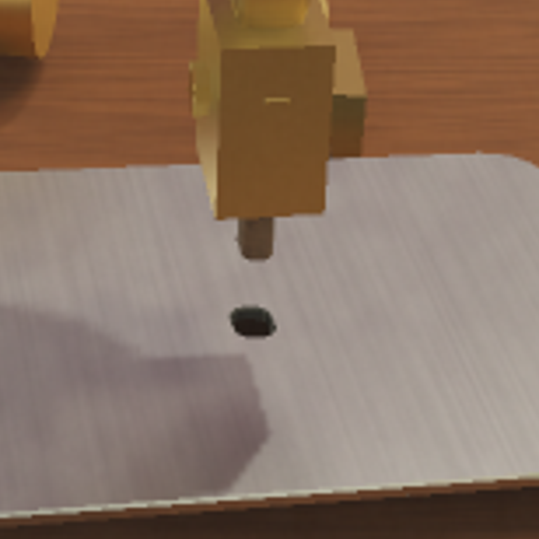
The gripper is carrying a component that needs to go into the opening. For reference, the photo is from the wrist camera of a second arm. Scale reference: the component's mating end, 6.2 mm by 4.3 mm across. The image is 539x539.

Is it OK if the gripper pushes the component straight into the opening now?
Not yet. Tilt the component's rear end 4 degrees further from the camera, pivoting on its tip. Shift the component 6.3 mm further from the camera. Then slide it straight in.
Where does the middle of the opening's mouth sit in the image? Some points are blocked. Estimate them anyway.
(252, 322)
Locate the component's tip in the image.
(254, 247)
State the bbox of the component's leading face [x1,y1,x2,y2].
[236, 234, 273, 261]
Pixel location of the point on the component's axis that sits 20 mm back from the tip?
(261, 115)
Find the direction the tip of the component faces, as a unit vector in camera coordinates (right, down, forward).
[-0.06, 0.79, 0.61]
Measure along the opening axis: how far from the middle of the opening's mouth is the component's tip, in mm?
15.6 mm
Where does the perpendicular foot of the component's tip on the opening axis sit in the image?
(259, 223)
